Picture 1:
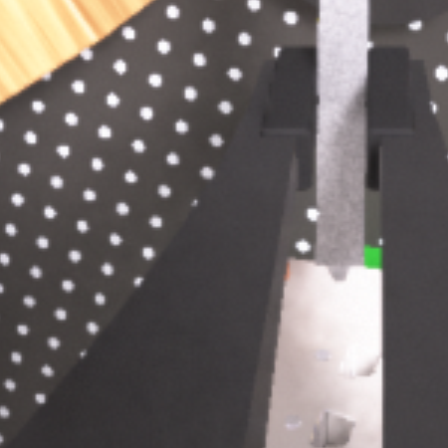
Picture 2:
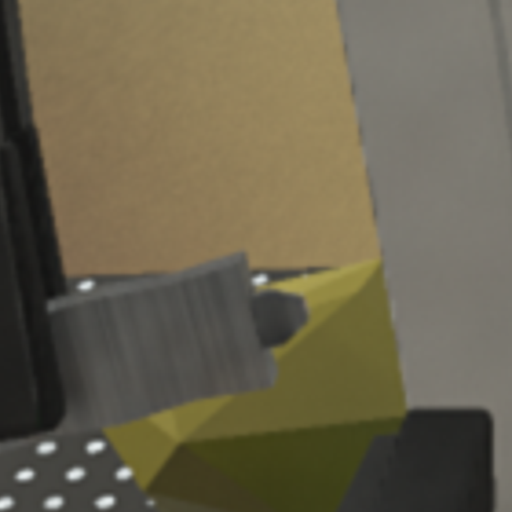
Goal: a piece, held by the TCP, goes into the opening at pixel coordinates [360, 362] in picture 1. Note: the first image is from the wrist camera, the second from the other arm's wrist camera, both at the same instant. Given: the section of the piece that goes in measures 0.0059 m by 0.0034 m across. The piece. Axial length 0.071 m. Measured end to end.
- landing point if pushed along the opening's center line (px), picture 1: (340, 336)
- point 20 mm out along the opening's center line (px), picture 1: (360, 226)
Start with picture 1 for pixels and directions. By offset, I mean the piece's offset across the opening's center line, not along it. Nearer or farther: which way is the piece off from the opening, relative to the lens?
Farther
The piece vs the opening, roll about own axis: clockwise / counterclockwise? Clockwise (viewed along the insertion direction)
counterclockwise
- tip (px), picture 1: (340, 278)
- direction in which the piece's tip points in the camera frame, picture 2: [0.97, -0.24, 0.06]
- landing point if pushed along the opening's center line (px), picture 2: (399, 291)
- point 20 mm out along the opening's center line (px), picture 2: (185, 261)
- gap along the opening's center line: 9.0 mm
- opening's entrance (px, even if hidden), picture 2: (390, 229)
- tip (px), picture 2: (306, 306)
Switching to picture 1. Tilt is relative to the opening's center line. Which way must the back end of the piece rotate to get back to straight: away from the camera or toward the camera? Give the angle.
Toward the camera, 5°
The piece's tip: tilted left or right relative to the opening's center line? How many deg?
1° left
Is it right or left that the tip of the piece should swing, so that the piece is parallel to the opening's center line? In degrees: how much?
1° right
